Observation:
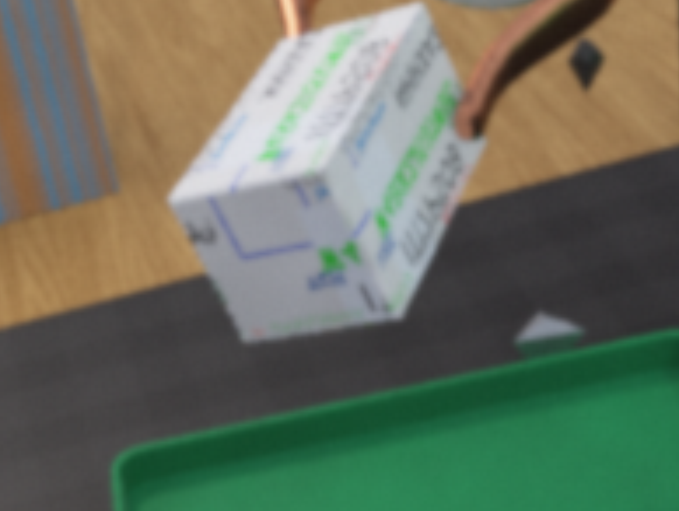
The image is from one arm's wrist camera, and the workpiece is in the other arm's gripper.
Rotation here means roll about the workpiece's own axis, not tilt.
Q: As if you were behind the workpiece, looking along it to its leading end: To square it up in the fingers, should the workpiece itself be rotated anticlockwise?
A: Yes
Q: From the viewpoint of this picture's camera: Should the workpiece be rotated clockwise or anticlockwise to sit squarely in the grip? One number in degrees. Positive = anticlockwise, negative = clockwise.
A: -16
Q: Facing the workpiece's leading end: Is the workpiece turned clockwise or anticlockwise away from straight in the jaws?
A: Anticlockwise
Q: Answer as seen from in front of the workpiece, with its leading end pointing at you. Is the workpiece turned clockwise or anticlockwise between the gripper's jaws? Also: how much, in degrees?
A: Anticlockwise, 16°
